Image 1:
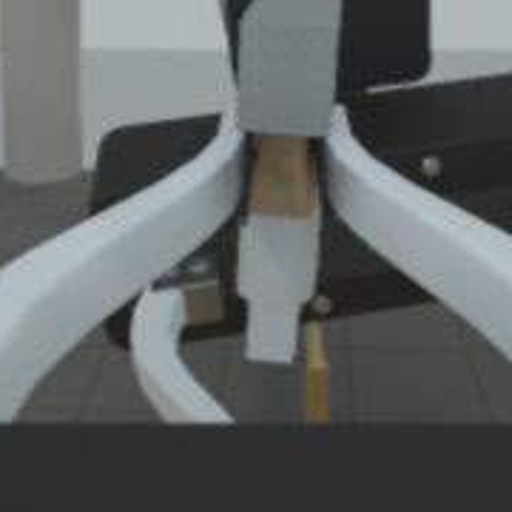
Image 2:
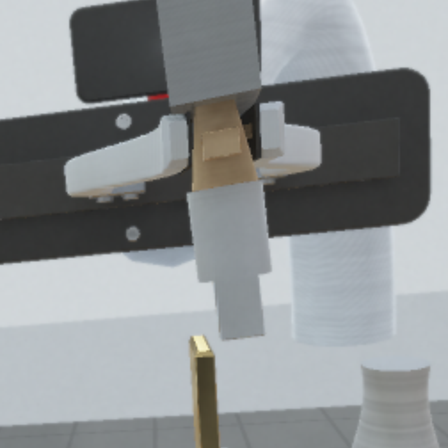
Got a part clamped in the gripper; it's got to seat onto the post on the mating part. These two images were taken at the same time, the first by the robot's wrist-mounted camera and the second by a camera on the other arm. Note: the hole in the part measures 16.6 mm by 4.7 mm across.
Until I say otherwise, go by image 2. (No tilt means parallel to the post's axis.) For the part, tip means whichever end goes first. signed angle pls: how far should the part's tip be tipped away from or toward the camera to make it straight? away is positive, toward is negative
+3°
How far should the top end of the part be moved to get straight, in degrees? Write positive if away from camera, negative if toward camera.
-3°
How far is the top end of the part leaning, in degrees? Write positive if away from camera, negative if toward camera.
+3°
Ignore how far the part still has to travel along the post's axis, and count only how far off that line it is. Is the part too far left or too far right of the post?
right
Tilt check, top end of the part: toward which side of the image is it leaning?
Left
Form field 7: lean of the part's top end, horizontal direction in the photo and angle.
Left, 4°
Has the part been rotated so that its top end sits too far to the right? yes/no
no
